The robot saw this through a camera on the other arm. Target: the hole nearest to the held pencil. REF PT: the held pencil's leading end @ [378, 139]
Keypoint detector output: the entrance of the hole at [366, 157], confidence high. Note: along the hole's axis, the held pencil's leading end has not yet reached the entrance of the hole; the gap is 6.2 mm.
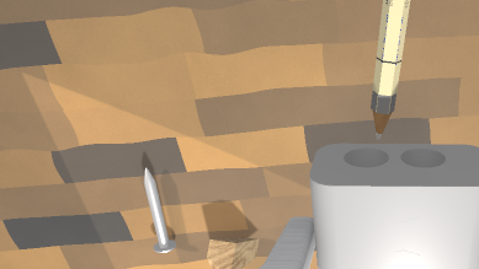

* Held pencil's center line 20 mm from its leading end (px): [386, 80]
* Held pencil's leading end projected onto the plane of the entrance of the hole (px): [378, 156]
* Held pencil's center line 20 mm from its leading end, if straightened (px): [378, 79]

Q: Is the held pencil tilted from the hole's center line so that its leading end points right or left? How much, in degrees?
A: Left, 6.6°

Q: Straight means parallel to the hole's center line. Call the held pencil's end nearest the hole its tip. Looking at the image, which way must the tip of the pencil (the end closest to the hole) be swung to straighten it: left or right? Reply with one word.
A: right

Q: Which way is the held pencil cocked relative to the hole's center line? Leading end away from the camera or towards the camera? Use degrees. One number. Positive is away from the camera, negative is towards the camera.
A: 2.6

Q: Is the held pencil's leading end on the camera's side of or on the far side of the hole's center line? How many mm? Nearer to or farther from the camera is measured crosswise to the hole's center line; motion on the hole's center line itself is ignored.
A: Far side, 0.5 mm

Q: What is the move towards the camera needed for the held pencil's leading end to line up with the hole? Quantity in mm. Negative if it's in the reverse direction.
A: 0.5
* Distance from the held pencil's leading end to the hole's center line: 4.1 mm
